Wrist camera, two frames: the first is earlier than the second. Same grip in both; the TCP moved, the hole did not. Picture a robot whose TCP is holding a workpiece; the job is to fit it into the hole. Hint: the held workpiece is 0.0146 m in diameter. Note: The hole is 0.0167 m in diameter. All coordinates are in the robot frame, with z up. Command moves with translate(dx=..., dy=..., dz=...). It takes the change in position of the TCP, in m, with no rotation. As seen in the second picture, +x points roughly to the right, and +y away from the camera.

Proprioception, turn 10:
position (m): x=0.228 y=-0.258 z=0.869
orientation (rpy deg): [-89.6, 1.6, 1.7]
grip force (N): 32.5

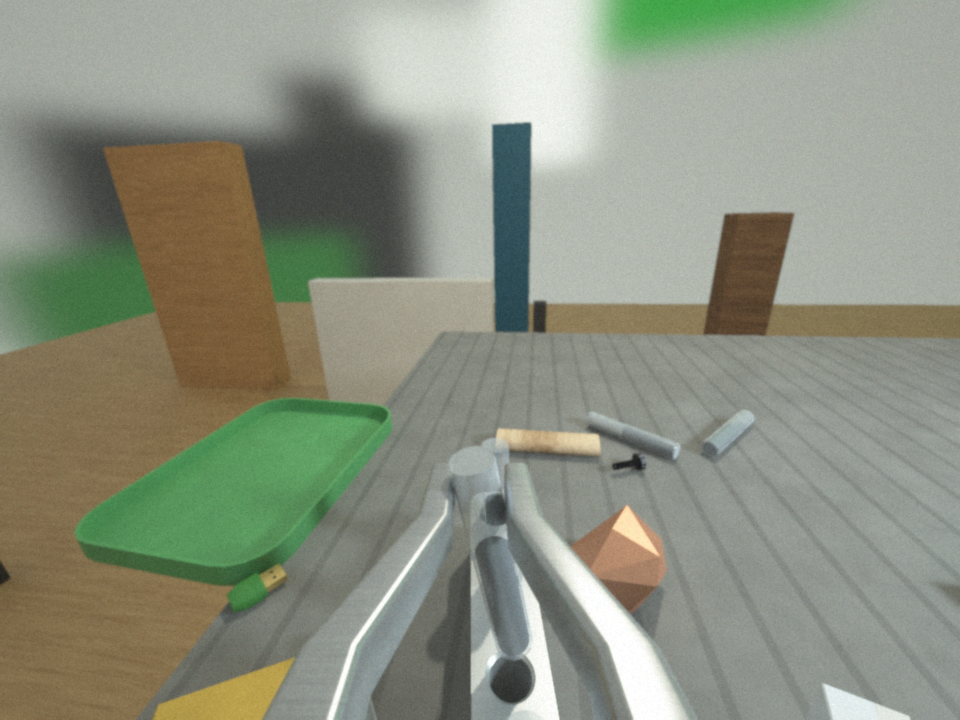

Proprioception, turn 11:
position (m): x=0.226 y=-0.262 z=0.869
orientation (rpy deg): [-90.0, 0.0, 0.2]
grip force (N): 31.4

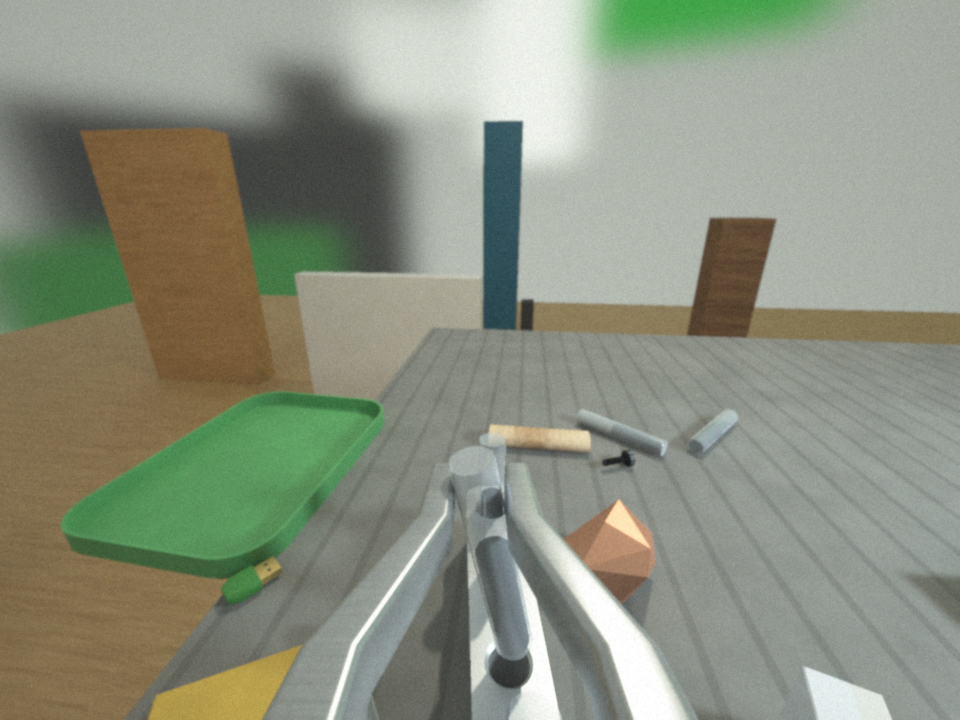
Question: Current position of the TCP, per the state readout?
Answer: x=0.226 y=-0.262 z=0.869
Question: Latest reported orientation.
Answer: [-90.0, 0.0, 0.2]
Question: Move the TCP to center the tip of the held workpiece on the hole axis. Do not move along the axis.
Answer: translate(dx=-0.002, dy=0.000, dz=0.000)
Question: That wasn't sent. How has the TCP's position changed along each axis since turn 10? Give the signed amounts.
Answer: x=-0.002 y=-0.004 z=0.000
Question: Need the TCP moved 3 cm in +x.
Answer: translate(dx=0.030, dy=0.000, dz=0.000)
